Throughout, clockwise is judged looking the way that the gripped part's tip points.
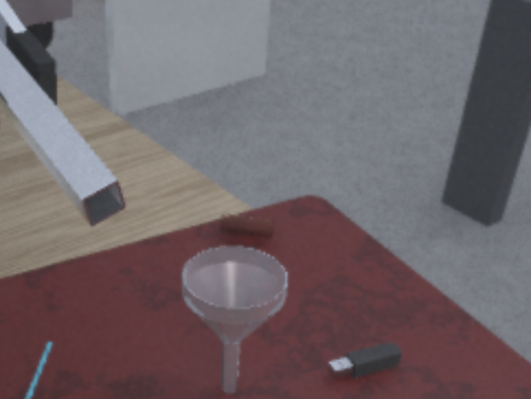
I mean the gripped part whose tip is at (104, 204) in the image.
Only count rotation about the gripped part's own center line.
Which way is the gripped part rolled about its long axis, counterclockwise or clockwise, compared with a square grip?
clockwise
